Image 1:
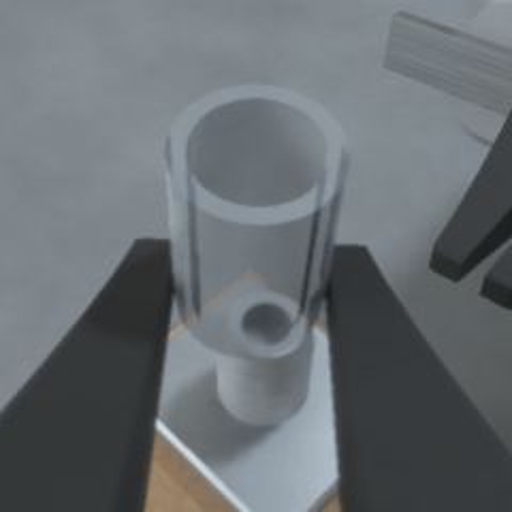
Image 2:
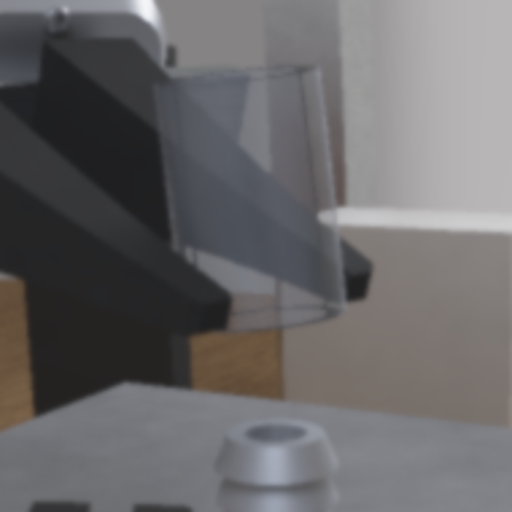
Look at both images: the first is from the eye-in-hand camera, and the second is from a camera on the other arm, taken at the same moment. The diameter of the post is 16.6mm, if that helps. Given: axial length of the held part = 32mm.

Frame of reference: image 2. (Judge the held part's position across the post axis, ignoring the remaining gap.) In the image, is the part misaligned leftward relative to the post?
Yes
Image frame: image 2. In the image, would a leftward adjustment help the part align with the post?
No
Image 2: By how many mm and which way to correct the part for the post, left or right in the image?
1 mm right
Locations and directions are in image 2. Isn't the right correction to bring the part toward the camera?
Yes
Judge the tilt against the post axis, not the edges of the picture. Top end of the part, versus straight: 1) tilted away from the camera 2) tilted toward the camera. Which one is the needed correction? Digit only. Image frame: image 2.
2
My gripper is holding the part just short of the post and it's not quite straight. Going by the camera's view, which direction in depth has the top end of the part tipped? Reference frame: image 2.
Away from the camera
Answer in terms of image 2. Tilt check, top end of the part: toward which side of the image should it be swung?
Right
